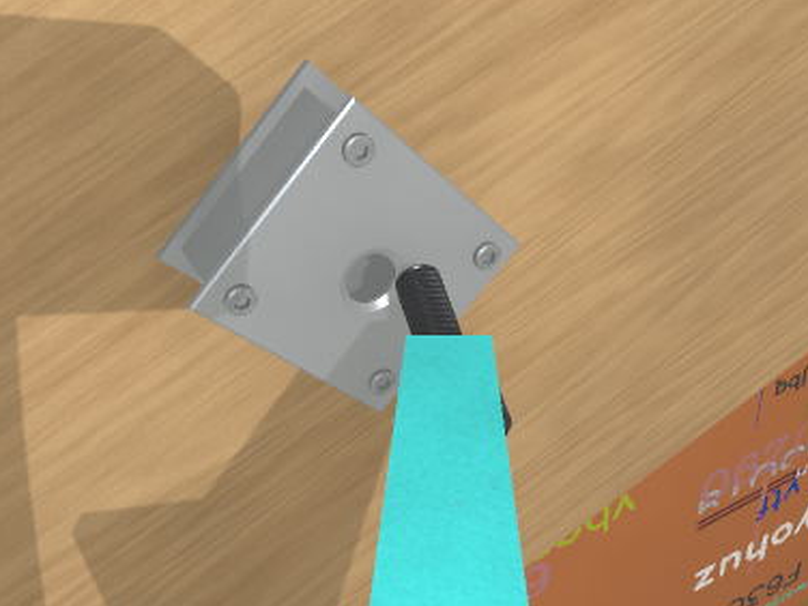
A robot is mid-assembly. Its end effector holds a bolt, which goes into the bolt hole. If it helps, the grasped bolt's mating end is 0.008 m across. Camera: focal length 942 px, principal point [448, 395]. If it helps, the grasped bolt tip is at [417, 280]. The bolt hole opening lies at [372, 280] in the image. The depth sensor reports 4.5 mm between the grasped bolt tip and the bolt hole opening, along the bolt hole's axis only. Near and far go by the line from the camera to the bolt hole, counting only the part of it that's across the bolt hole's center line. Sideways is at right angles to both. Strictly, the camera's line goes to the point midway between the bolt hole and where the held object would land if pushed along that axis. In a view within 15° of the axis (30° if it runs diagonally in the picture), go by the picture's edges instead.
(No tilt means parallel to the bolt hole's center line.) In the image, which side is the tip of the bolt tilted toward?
Right
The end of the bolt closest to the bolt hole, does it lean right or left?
It leans right.
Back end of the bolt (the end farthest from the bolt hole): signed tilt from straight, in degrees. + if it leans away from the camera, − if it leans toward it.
7°
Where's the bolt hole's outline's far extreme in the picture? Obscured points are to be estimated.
[387, 295]
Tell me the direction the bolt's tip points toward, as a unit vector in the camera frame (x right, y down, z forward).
[-0.28, -0.79, 0.55]
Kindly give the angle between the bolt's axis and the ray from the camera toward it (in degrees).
50
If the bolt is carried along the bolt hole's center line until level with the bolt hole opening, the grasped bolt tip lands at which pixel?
[405, 267]
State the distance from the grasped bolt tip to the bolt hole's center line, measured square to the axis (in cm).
0.6
